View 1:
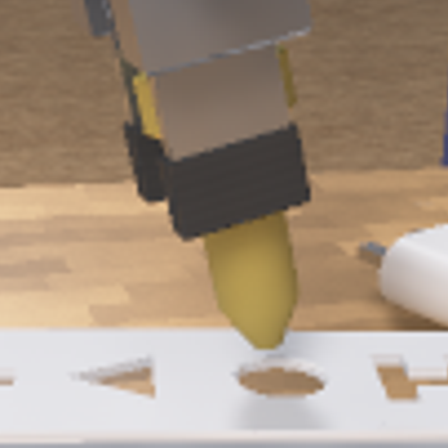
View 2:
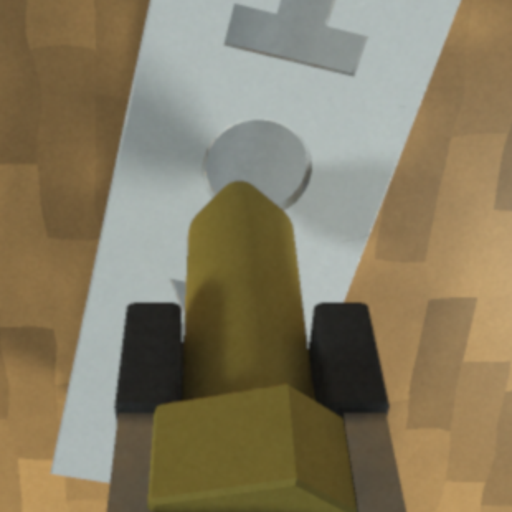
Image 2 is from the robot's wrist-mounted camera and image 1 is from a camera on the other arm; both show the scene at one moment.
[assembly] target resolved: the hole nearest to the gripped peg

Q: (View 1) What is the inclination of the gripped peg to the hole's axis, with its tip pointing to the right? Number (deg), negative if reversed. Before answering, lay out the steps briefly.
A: Tip at (268, 342)
20 mm back along its center line: (250, 255)
If it were straight, that would be at (273, 252)
The difference has a component of 22.9 px to the left
At about 4.88 px/mm, that's 22.9 / 4.88 = 4.7 mm
Its back end leans asin(4.7 / 20) = 14° that way, so its tip points to the right
Answer: 14

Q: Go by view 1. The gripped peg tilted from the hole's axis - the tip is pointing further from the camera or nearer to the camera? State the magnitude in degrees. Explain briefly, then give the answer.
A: If it were straight, the gripped peg would be seen about 67° from end-on
It's seen about 64° from end-on
Its back end leans 67 - 64 = 3° nearer to the camera, so its tip points further from the camera
Answer: Further, 3°

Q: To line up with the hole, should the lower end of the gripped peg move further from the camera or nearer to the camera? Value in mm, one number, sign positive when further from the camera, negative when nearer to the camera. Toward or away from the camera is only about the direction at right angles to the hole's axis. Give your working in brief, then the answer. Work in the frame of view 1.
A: View 1: tip at (268, 342), hole at (281, 376)
View 2: tip at (239, 195), hole at (257, 169)
Let g be the gap along the axis, d the offset away from view 1's camera, and s the offset to the right in view 1
s ≈ -3.2 mm
In view 1 it looks 6.8 mm out along the axis: 0.91 g + 0.41 d = 6.8
In view 2 it looks -3.9 mm across the axis (right is positive): -0.84 d + 0.55 s = -3.9
Solving: g = 6.3 mm, d = 2.5 mm
Answer: -2.5

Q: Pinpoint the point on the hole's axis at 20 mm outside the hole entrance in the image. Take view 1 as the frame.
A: (287, 286)

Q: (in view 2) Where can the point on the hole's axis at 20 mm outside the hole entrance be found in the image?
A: (267, 221)

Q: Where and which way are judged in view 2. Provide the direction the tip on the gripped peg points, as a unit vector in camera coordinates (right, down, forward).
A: [0.00, -0.63, 0.77]

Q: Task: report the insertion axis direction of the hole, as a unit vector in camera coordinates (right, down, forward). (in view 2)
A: [-0.03, -0.43, 0.90]

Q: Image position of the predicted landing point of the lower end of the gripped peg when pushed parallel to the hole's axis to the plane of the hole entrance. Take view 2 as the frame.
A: (237, 179)

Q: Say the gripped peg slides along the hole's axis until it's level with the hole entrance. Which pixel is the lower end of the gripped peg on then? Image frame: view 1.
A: (266, 370)
